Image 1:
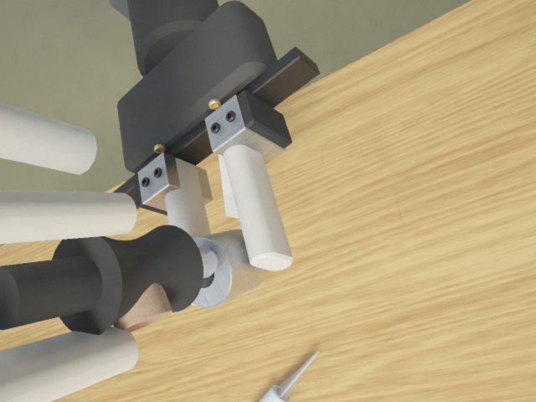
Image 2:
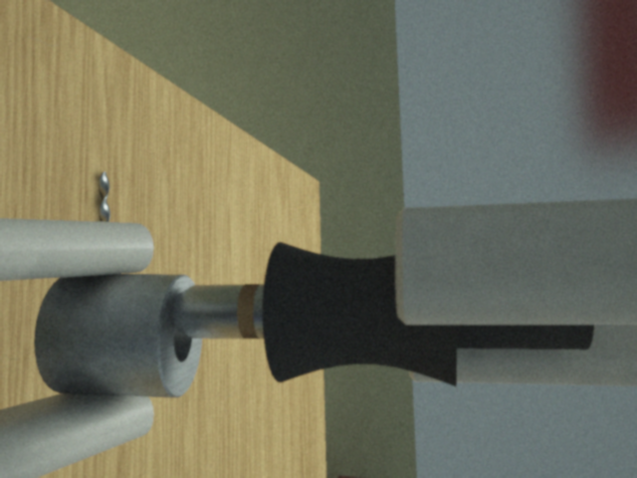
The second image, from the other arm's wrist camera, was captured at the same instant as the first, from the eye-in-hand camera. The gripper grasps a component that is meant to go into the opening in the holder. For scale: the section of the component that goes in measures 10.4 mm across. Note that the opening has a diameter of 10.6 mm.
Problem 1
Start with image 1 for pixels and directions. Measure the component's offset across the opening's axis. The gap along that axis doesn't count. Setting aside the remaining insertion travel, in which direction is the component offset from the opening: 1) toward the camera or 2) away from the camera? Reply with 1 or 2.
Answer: 1
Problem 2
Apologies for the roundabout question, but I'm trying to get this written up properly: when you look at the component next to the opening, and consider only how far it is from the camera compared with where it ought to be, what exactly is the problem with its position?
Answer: It's too close to the camera
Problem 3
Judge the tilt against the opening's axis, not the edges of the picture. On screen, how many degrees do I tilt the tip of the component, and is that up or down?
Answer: 4°, up
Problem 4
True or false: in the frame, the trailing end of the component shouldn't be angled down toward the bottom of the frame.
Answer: False
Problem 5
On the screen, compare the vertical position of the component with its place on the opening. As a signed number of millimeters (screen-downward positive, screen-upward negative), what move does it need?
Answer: +3.0 mm
